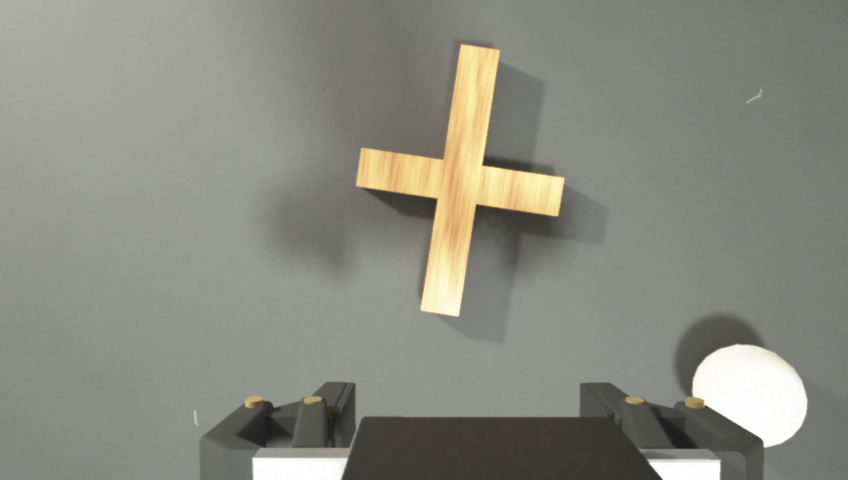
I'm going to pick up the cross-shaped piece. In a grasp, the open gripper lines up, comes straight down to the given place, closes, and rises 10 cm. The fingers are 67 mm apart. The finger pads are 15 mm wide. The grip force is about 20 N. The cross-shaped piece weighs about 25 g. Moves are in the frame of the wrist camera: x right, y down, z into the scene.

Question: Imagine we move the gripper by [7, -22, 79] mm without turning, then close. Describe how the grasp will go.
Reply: It's held firmly, and lifts cleanly.

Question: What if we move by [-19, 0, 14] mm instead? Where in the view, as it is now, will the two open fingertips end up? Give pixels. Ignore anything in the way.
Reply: [301, 393] and [507, 393]

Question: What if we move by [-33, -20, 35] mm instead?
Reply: [274, 324] and [460, 324]
